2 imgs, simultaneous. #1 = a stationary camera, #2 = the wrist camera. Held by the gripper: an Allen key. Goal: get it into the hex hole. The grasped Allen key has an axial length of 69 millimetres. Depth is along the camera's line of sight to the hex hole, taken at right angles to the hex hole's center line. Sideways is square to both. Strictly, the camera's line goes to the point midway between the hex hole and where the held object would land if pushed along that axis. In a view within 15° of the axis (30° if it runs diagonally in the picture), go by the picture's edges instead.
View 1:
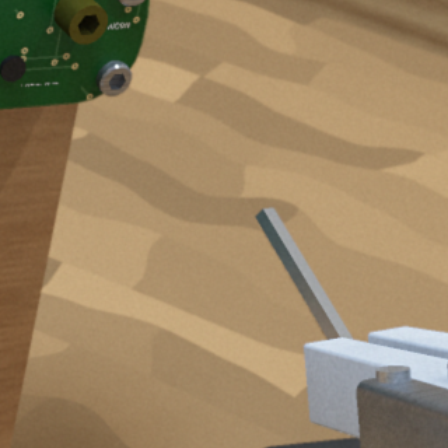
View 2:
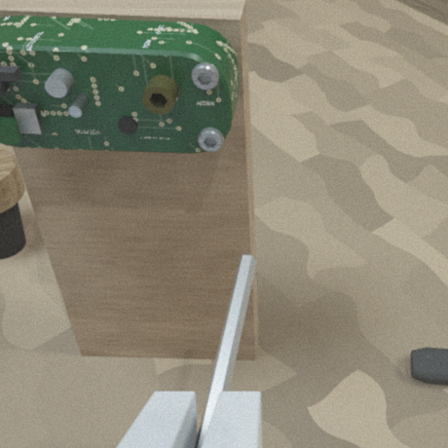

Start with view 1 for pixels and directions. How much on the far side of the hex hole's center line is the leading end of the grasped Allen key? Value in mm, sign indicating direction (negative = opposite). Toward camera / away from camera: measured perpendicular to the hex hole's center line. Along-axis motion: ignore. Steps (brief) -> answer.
View 1: tip at [265, 215], hex hole at [88, 25]
View 2: tip at [248, 258], hex hole at [158, 100]
Let g be the gap along the axis, d the offset away from view 1's camera, and s the offset downward in view 1
s ≈ 2.8 mm
In view 1 it looks 43.1 mm out along the axis: 0.64 g + 0.77 d = 43.1
In view 2 it looks 30.7 mm across the axis (right is positive): 0.97 d - 0.22 s = 30.7
Solving: g = 28.5 mm, d = 32.3 mm
=> 32.3
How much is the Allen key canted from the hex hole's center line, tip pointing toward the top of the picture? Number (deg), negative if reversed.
12
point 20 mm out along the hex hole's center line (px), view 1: [146, 79]
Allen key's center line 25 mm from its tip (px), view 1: [328, 321]
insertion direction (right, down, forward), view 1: [-0.38, -0.44, 0.82]
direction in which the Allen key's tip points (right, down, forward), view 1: [-0.26, -0.60, 0.76]
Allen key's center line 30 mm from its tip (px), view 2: [219, 387]
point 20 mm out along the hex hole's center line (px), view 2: [138, 147]
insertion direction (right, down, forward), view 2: [0.00, -0.63, 0.78]
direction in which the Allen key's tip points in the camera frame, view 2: [0.10, -0.76, 0.65]
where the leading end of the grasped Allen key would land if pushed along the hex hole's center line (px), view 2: [259, 181]
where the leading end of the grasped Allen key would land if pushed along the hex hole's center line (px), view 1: [178, 132]
